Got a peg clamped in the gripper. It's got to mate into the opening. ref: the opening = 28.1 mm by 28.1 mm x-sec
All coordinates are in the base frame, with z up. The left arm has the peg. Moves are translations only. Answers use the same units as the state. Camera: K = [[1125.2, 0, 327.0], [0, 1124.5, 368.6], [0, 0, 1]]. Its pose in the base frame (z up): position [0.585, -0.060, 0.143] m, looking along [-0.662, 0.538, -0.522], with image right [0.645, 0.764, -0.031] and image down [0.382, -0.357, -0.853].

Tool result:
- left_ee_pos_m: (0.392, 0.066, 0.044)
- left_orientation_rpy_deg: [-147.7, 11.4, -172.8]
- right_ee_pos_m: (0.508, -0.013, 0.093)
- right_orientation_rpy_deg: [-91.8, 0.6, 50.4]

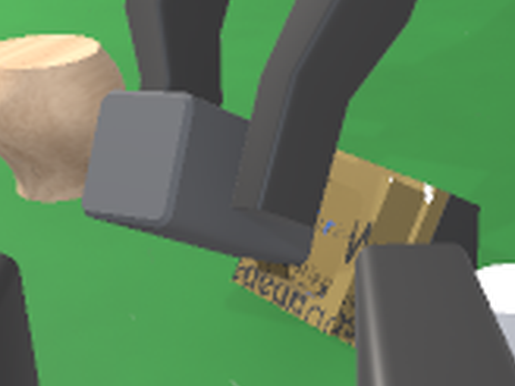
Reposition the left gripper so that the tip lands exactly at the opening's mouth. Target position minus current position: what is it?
(-0.001, 0.009, -0.010)
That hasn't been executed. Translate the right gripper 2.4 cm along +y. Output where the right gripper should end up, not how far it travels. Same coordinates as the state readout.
(0.508, 0.011, 0.093)
